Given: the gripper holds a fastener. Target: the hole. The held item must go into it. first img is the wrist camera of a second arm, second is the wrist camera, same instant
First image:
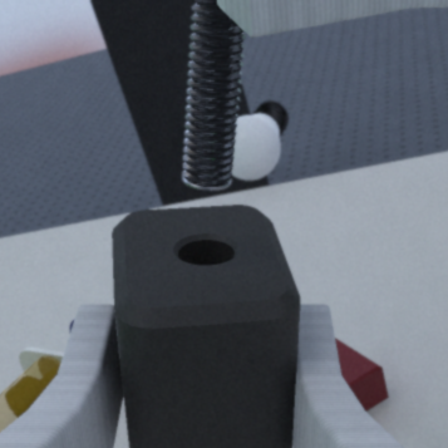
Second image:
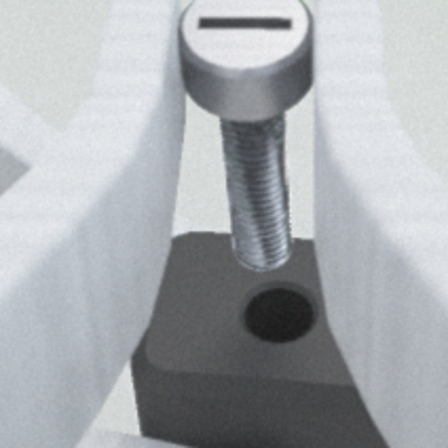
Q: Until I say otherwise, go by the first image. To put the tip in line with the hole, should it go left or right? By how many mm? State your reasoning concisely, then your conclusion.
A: Tip at [206, 181], hole at [206, 249]
Gap along the axis ≈ 9.7 mm
Pushed straight in, it lands at [208, 254]
Its miss has a component of 2.1 px right
Scale that way ≈ 7.95 px/mm
Offset = 2.1 / 7.95 = 0.3 mm
=> Left, 0.3 mm
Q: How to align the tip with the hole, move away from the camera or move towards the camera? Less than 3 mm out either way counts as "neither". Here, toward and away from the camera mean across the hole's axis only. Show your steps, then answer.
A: The first image: tip at [206, 181], hole at [206, 249]
The second image: tip at [262, 248], hole at [278, 311]
Let g be the gap along the axis, d the offset away from the first image's camera, and s the offset to the right in the first image
s ≈ 0.3 mm
In the first image it looks 7.9 mm out along the axis: 0.88 g + 0.48 d = 7.9
In the second image it looks -1.4 mm across the axis (right is positive): 0.97 d - 0.23 s = -1.4
Solving: g = 9.7 mm, d = -1.4 mm
=> neither
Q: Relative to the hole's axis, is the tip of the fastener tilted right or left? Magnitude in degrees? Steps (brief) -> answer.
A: Tip at [206, 181]
10 mm back along its center line: [213, 96]
If it were straight, that would be at [204, 96]
The difference has a component of 8.5 px right
At about 9.05 px/mm, that's 8.5 / 9.05 = 0.9 mm
Its tail end leans asin(0.9 / 10) = 5° that way, so its tip points left
=> Left, 5°
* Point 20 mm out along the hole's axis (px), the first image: [202, 89]
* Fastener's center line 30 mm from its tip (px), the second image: [245, 32]
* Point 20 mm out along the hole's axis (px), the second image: [274, 175]
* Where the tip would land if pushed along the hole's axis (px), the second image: [265, 311]
